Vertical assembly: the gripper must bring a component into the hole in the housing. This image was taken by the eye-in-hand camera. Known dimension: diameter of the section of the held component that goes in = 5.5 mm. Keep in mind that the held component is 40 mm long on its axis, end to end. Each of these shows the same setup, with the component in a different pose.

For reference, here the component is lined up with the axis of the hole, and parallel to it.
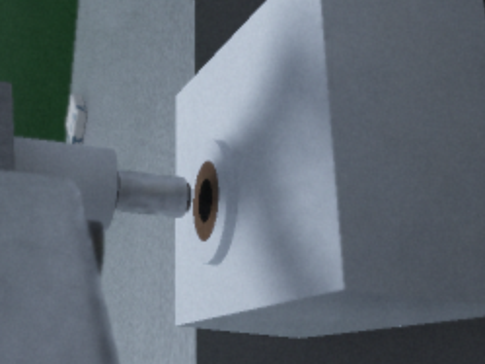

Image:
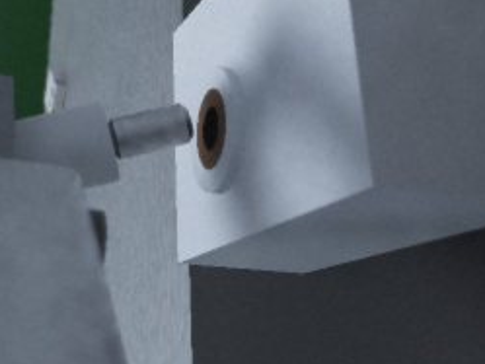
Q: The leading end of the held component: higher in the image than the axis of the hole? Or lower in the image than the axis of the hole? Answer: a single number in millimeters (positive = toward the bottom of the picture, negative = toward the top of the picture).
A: -0.6

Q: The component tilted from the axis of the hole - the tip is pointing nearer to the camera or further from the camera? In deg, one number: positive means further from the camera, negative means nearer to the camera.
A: -10

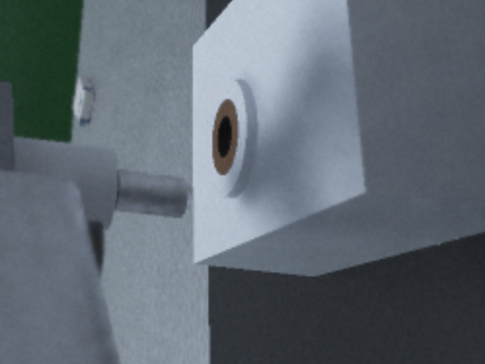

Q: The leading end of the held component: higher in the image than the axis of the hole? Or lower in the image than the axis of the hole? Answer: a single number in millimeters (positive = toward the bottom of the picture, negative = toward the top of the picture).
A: 8.9

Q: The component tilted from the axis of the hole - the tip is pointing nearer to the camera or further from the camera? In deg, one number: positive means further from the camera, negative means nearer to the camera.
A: 0

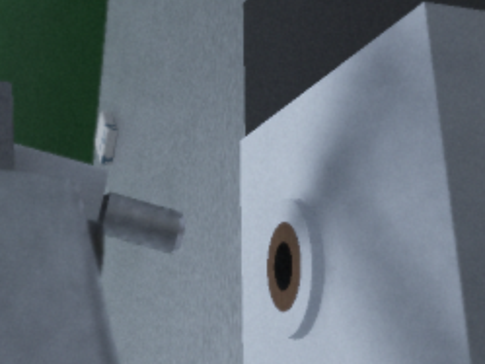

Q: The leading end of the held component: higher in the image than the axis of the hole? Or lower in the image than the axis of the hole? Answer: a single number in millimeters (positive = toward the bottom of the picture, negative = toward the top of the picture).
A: -2.3

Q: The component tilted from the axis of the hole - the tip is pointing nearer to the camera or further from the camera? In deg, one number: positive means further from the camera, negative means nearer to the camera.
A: -9

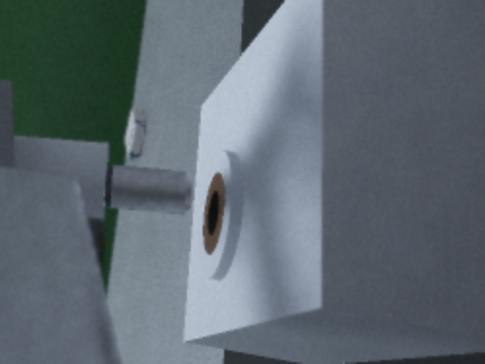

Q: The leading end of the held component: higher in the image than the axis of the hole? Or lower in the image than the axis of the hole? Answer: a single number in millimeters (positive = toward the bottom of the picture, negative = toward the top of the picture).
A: -1.9

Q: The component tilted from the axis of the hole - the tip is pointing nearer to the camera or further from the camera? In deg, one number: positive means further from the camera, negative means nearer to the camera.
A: -7

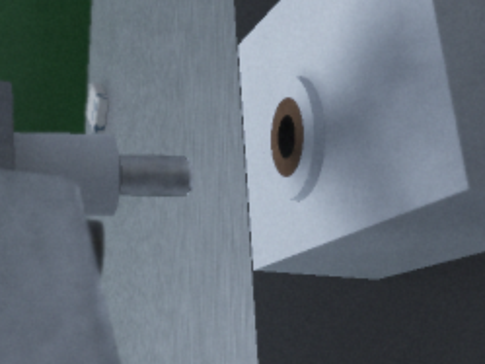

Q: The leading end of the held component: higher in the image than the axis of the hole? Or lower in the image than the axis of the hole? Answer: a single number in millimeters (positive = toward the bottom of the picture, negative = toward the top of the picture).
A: 6.4

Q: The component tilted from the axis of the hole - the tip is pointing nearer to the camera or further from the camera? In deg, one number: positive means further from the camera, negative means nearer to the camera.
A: 0

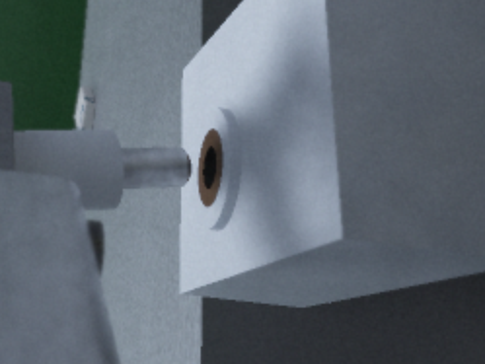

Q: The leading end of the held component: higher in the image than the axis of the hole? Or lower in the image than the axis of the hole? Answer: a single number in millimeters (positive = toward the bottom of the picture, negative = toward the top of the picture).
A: 0.3

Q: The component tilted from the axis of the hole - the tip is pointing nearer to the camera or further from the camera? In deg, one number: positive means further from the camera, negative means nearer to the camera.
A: 6

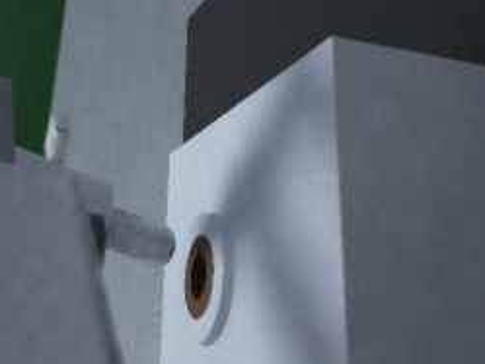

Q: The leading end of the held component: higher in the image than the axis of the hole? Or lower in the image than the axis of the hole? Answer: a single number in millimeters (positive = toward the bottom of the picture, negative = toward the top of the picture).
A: -2.8
